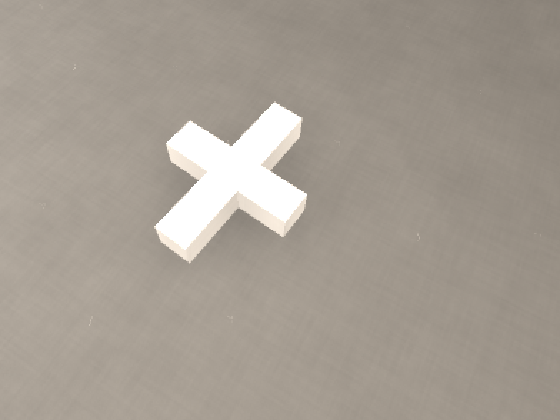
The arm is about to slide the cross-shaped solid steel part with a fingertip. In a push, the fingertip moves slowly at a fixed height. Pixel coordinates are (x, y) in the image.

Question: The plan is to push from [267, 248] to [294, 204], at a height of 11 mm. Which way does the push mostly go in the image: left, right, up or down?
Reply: up

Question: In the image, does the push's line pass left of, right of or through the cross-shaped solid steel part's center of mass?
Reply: Right of it

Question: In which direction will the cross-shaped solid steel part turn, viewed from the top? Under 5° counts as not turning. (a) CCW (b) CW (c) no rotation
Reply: a
